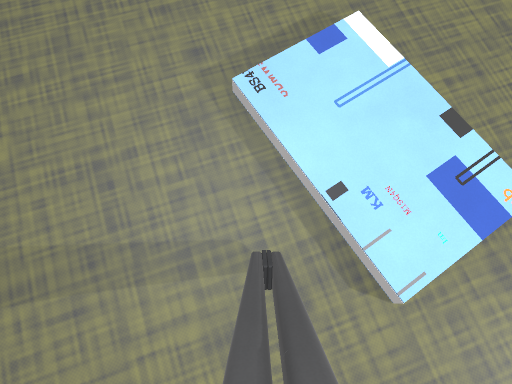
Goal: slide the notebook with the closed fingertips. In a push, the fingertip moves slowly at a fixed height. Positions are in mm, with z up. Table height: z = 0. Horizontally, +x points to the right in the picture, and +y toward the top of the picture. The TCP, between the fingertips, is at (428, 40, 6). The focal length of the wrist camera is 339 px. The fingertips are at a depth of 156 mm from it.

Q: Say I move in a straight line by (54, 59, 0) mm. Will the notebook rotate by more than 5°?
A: No

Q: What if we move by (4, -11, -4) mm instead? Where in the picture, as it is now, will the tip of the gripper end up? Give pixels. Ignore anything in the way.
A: (273, 285)

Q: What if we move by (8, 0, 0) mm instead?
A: (283, 260)
